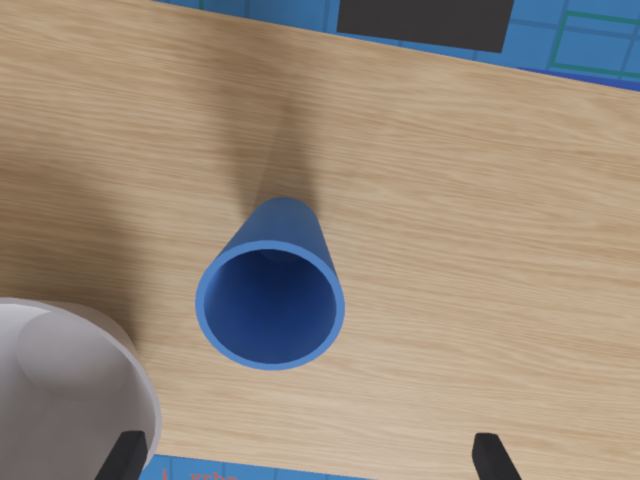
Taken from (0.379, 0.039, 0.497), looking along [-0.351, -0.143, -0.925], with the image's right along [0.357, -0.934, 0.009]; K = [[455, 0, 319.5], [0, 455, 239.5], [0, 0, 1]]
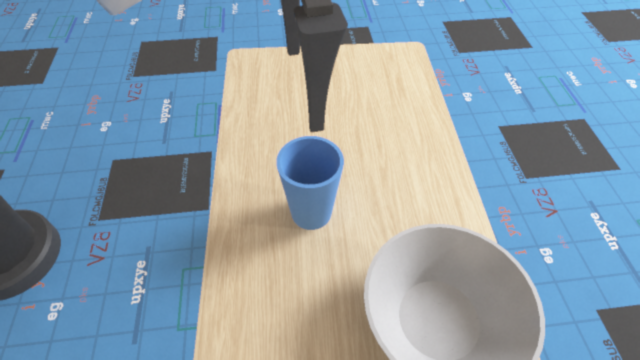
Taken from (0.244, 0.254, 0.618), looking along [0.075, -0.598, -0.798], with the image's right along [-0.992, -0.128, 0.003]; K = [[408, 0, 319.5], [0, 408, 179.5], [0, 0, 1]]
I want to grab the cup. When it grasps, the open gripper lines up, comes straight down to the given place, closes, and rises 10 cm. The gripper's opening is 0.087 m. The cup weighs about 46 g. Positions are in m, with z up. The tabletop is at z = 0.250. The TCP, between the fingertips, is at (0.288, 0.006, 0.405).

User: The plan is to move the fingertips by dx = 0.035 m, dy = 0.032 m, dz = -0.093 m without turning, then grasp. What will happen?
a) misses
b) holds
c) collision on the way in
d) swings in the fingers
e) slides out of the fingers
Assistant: a

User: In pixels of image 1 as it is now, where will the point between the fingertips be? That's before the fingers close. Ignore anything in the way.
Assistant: (269, 187)

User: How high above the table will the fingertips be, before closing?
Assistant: 0.062 m

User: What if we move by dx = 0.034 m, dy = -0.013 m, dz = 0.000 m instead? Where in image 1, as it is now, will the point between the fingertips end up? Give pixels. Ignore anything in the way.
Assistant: (406, 359)

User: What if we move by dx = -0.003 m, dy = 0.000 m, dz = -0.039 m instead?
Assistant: (308, 361)

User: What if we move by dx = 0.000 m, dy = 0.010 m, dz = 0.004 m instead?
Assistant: (273, 448)
